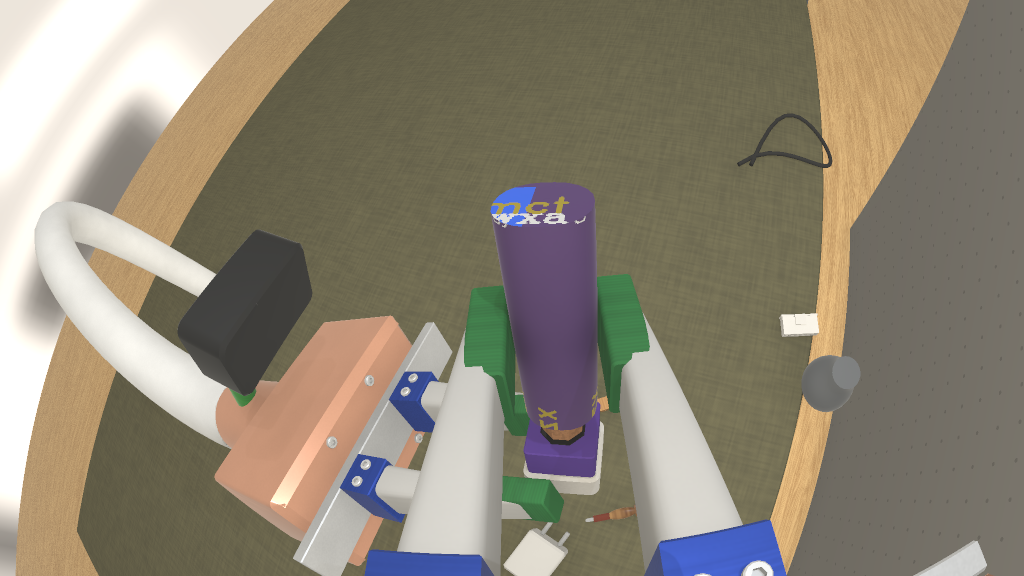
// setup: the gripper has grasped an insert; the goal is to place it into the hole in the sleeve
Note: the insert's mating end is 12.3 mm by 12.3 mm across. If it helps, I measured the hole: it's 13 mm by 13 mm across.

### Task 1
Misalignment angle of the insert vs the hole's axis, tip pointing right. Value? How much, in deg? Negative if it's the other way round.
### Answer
0.0
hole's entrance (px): [563, 426]
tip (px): [563, 424]
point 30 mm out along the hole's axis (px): [557, 363]
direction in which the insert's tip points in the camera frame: [0.12, 0.80, 0.59]
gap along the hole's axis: 0.0013 m
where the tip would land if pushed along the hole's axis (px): [563, 426]
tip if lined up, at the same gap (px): [563, 424]
